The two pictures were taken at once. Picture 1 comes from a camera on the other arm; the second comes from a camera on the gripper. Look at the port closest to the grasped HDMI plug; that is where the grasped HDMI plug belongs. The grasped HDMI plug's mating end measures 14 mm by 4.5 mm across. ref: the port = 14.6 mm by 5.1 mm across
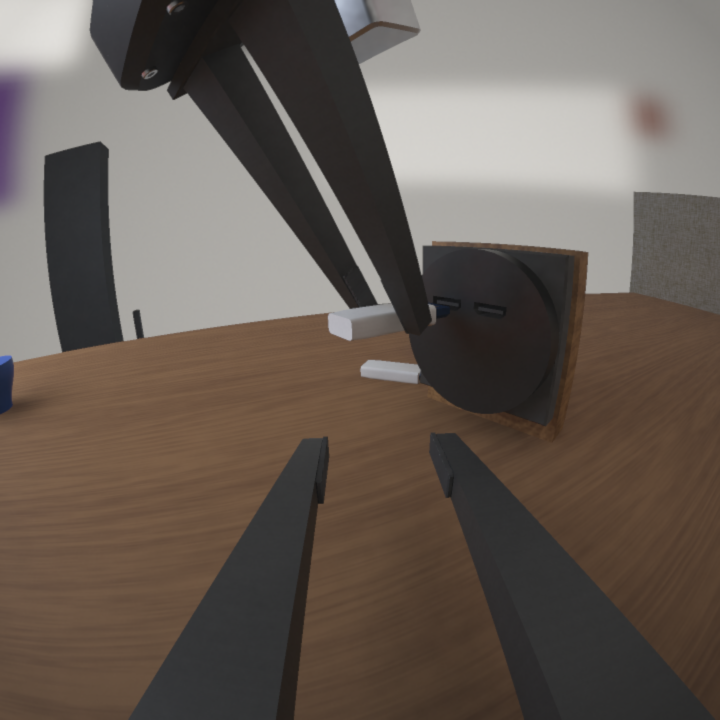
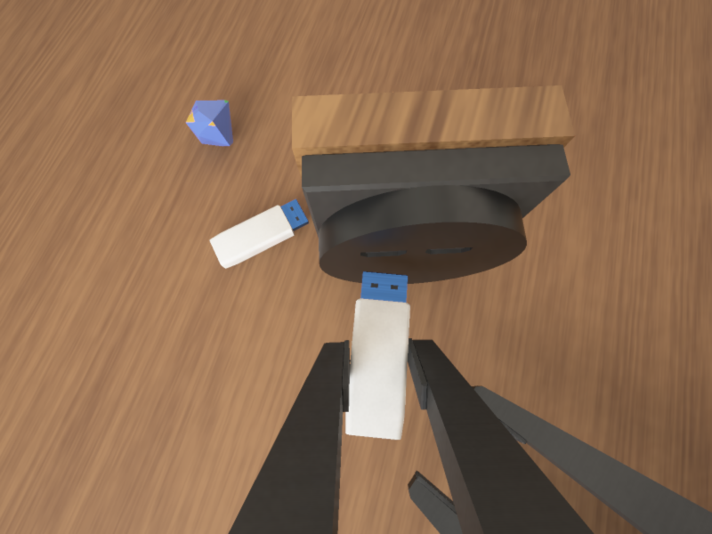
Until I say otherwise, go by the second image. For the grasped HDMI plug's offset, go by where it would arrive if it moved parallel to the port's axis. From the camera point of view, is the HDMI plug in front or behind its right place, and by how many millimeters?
Behind, 1.8 mm
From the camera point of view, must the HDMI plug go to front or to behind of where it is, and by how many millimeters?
To front, 1.8 mm
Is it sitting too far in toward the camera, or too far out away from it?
Too far out away from it
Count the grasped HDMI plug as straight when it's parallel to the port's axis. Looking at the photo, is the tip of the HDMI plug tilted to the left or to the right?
To the right.
